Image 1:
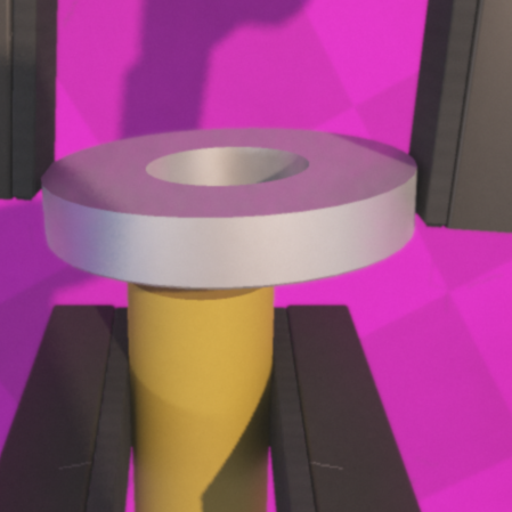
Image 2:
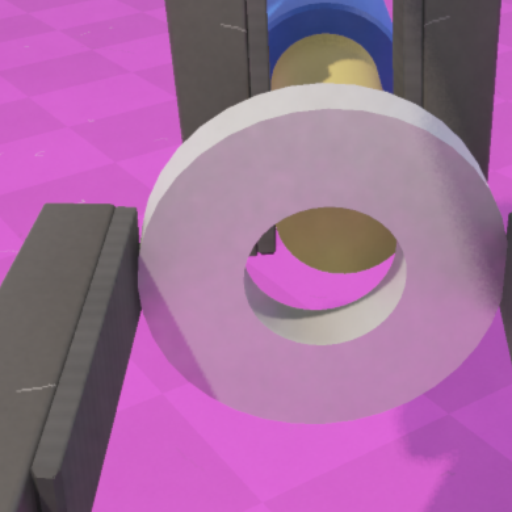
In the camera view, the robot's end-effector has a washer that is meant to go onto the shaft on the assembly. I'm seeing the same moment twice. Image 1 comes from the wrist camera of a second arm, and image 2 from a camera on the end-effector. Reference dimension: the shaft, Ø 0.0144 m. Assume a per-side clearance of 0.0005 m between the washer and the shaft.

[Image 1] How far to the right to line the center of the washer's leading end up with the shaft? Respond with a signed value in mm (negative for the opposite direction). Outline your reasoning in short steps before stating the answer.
Leading end at (229,225), shaft at (200,270)
Gap along the axis ≈ 4.1 mm
Pushed straight on, it lands at (228,265)
Its miss has a component of 28.0 px to the right
Scale that way ≈ 10.21 px/mm
Offset = 28.0 / 10.21 = 2.7 mm
Answer: -2.7

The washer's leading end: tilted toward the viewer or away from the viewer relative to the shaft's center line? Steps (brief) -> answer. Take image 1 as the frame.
If it were straight, the washer would be seen about 71° from end-on
It's seen about 73° from end-on
Its tail end leans 73 - 71 = 2° away from the viewer, so its leading end points toward the viewer
Answer: Toward

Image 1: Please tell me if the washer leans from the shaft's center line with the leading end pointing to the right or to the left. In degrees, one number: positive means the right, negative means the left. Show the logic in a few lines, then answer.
Leading end at (229,225)
10 mm back along its center line: (226,123)
If it were straight, that would be at (230,124)
The difference has a component of 4.2 px to the left
At about 10.72 px/mm, that's 4.2 / 10.72 = 0.4 mm
Its tail end leans asin(0.4 / 10) = 2° that way, so its leading end points to the right
Answer: 2

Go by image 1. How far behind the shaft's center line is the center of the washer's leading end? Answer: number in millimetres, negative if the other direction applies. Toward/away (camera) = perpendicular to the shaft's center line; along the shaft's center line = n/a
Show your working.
Image 1: leading end at (229,225), shaft at (200,270)
Image 2: leading end at (319,245), shaft at (344,213)
Let g be the gap along the axis, d the offset away from image 1's camera, and s the offset to the right in image 1
s ≈ 2.7 mm
In image 1 it looks 4.3 mm out along the axis: 0.93 g + 0.38 d - 0.01 s = 4.3
In image 2 it looks 2.8 mm out along the axis: 0.46 g + 0.88 d - 0.12 s = 2.8
Solving: g = 4.1 mm, d = 1.4 mm
Answer: 1.4

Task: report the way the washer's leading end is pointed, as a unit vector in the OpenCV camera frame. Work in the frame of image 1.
[0.04, 0.94, 0.33]

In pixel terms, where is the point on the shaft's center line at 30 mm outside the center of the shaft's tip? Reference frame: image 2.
(371,389)

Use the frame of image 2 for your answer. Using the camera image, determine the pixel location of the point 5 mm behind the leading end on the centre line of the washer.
(324,272)

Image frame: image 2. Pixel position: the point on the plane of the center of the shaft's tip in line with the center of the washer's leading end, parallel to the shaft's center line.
(317,225)

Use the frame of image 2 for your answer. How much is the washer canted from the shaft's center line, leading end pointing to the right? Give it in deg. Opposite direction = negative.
-2
